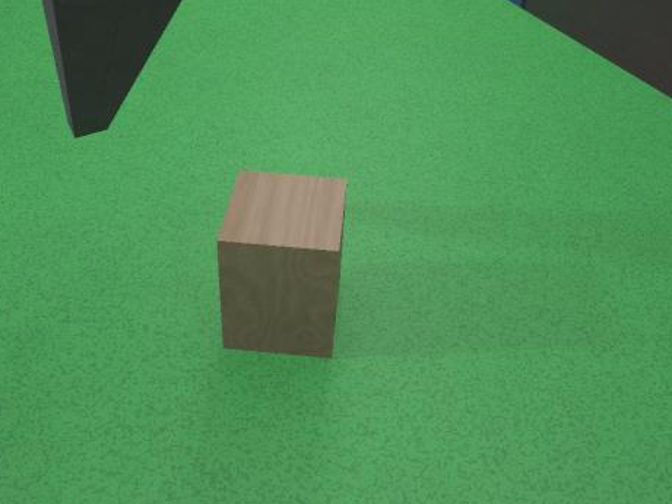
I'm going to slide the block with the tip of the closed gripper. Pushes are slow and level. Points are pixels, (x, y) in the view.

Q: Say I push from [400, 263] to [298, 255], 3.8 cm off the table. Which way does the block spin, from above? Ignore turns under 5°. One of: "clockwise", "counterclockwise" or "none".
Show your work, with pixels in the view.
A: In the view, it goes mostly left.
The center of mass is at [285, 263]. Projected to the push's height, it's at [285, 242].
The push's line passes below the center of mass.
Pushing left, below the center of mass, turns it clockwise.
Answer: clockwise
